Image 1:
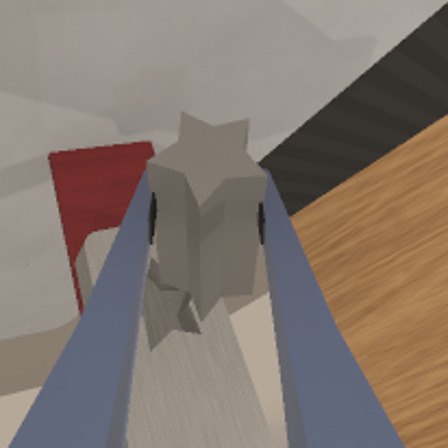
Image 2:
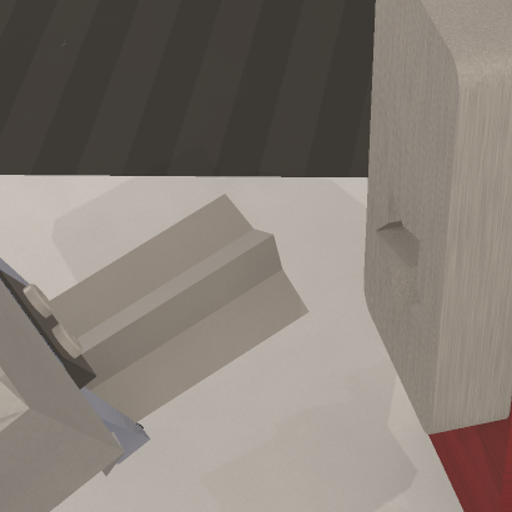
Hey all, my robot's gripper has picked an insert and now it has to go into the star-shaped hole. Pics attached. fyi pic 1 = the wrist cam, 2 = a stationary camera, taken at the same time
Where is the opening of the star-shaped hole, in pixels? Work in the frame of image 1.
x=164, y=302

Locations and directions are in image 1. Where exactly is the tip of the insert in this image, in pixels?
x=208, y=273

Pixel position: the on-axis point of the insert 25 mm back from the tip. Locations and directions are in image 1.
x=208, y=234

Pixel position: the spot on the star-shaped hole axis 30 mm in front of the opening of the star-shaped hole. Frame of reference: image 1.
x=192, y=270

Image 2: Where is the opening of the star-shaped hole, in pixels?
x=401, y=260

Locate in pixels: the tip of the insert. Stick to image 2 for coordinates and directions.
x=264, y=260

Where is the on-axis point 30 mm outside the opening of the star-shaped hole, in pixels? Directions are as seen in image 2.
x=262, y=286

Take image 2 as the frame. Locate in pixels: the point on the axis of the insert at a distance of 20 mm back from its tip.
x=184, y=309

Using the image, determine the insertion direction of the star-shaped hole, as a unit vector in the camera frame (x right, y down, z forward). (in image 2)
[0.96, -0.18, 0.20]

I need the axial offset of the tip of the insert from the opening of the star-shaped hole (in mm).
27.9

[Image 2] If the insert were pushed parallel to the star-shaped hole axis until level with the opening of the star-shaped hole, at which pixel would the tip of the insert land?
x=392, y=236

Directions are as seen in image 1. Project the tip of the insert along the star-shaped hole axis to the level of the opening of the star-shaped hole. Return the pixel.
x=180, y=302

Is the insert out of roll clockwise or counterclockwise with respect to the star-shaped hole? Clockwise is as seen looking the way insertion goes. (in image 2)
counterclockwise

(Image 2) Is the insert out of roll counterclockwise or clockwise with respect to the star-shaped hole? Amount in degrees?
6 degrees counterclockwise

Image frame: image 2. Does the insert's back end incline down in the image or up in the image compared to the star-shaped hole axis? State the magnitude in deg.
21 degrees down

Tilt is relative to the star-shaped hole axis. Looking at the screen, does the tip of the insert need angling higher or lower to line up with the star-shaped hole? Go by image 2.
Lower

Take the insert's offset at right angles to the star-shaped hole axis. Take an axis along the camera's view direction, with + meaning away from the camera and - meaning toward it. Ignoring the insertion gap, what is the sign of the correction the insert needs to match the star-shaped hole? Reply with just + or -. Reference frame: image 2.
-

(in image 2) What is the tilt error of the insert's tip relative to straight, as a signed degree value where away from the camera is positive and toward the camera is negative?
+6°

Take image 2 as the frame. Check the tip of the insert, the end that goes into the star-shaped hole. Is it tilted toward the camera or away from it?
Away from it

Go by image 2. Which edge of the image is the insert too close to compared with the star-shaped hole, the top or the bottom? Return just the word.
top

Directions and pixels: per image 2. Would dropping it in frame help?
Yes

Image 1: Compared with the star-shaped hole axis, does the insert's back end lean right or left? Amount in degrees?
21 degrees left

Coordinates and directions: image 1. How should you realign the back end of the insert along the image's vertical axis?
Tilt it down

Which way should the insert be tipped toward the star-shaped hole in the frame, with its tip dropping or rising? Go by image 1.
rising
